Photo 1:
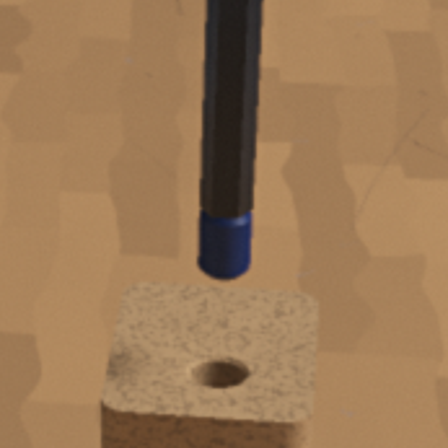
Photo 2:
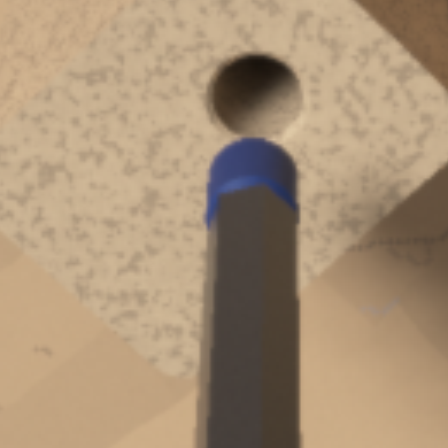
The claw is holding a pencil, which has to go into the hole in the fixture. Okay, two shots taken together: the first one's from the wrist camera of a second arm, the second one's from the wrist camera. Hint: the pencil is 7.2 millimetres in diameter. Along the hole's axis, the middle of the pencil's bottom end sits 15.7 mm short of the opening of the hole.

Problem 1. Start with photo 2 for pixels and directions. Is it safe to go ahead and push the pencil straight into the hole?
Yes. It's lined up and straight, so slide it straight in.
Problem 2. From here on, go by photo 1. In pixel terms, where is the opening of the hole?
[218, 371]
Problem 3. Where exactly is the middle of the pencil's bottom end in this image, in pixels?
[223, 271]
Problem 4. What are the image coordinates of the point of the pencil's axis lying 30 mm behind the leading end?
[232, 62]
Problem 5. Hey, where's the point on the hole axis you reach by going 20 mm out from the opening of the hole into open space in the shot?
[223, 243]
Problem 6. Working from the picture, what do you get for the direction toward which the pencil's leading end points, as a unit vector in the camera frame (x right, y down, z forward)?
[-0.03, 0.83, 0.56]
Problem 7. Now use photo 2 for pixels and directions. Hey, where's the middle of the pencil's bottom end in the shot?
[253, 174]
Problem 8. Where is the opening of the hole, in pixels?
[257, 100]
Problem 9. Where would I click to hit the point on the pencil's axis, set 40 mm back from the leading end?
[247, 417]
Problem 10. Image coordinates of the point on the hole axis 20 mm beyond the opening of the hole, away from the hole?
[255, 196]
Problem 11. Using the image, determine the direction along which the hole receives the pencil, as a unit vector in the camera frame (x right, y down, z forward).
[0.02, -0.48, 0.88]
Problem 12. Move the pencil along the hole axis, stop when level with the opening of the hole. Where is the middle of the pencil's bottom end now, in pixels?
[255, 99]
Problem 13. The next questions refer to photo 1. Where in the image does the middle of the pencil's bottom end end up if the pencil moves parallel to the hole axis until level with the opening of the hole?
[219, 371]
